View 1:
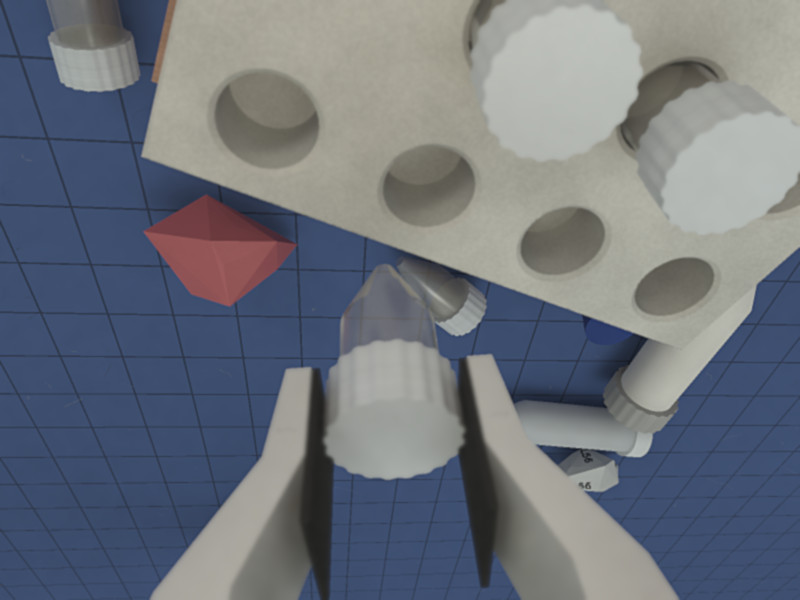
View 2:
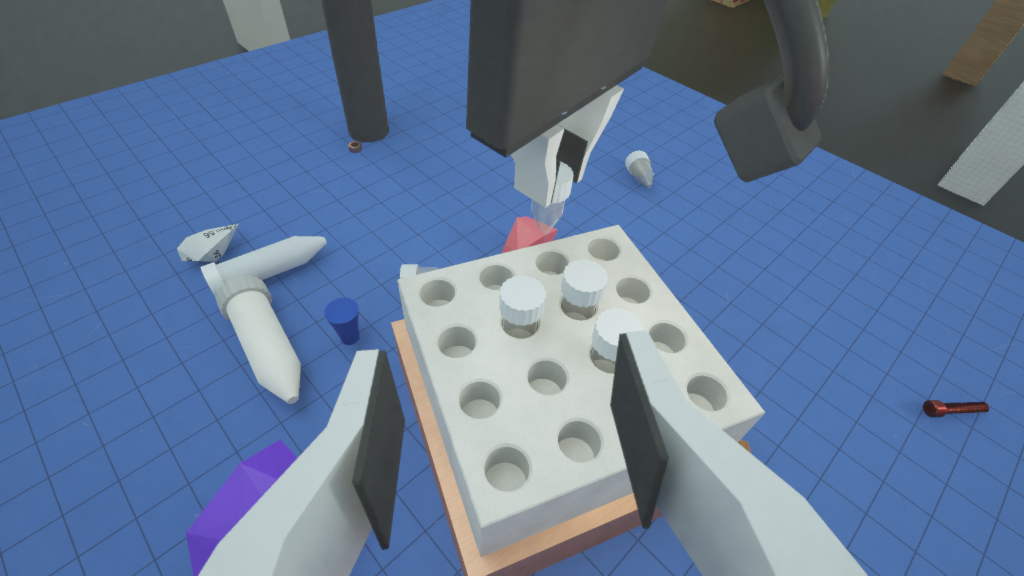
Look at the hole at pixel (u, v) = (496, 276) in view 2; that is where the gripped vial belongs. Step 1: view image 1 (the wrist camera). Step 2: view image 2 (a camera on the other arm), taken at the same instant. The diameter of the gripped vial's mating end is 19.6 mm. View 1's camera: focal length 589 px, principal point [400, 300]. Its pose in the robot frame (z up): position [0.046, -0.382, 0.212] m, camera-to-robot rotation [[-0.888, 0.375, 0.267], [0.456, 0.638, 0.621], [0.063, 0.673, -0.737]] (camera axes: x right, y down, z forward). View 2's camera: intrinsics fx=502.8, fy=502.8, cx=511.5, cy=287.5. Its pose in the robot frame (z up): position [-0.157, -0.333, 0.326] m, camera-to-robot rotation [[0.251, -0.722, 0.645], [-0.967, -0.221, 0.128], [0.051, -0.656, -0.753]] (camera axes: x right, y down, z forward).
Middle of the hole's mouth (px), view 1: [563, 245]
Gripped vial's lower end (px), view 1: [384, 272]
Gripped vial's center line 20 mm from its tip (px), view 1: [388, 334]
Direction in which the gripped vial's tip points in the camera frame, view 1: [-0.06, -0.67, 0.74]
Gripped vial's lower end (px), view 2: [544, 231]
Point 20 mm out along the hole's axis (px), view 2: [497, 252]
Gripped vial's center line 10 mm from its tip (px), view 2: [545, 219]
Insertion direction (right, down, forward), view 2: [-0.05, 0.66, 0.75]
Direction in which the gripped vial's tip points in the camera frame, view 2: [-0.05, 0.66, 0.75]
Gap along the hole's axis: 7.8 mm
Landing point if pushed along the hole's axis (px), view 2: [542, 240]
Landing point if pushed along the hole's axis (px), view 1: [382, 251]

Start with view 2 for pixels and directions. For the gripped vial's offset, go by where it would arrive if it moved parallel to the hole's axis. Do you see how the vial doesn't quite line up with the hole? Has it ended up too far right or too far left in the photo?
It's ended up too far right.

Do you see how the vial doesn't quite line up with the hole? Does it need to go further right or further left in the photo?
It needs to go further left.

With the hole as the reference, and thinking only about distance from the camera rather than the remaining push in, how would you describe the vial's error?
Further from the camera than the target

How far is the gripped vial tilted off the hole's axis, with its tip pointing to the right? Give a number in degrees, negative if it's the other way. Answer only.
0
